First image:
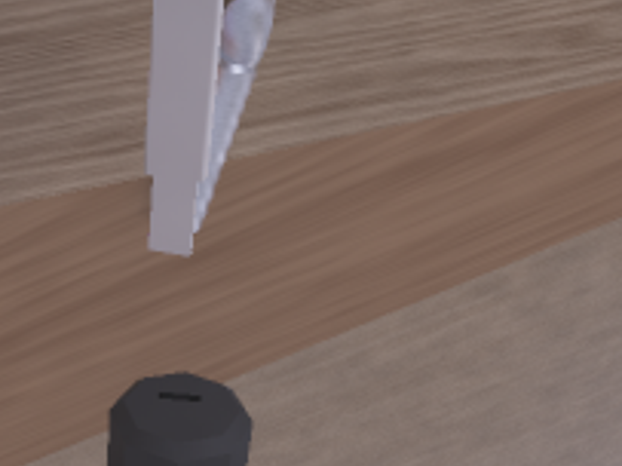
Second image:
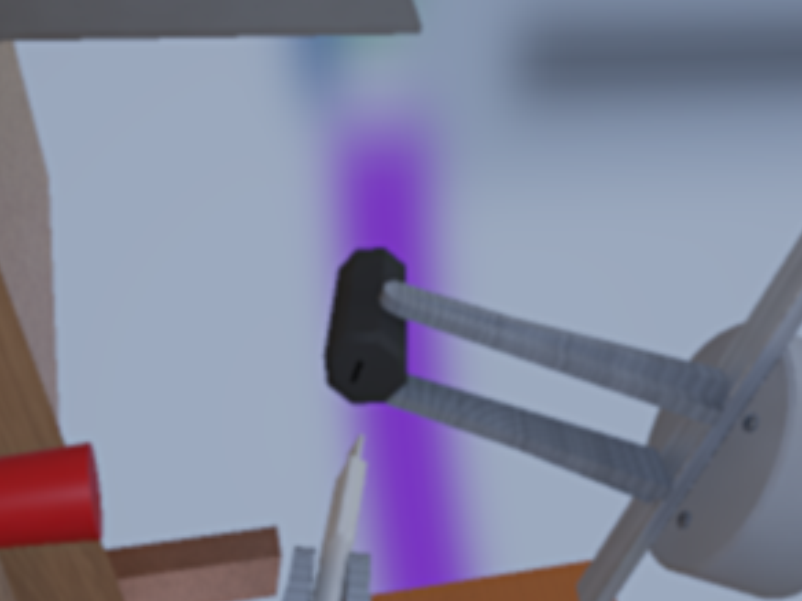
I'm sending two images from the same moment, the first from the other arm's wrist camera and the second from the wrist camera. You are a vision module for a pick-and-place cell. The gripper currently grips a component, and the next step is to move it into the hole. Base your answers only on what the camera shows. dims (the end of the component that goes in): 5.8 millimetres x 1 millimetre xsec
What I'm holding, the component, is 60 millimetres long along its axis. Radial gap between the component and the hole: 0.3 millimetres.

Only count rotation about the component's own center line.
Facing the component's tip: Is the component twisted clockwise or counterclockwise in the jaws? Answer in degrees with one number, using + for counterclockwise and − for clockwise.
22

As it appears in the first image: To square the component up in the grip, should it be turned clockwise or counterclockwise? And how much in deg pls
22 degrees counterclockwise

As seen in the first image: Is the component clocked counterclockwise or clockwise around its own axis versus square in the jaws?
clockwise

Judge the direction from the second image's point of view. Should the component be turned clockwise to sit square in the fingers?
no
